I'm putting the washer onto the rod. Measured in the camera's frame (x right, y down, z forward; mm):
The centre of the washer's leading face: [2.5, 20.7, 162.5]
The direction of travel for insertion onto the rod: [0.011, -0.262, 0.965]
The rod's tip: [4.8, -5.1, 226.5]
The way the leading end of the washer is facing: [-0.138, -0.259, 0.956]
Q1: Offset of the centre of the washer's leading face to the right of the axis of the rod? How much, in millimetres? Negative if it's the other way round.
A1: -1.5
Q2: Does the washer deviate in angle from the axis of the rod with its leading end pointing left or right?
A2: left
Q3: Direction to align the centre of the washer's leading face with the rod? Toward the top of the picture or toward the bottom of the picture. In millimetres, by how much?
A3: 8.1 mm up
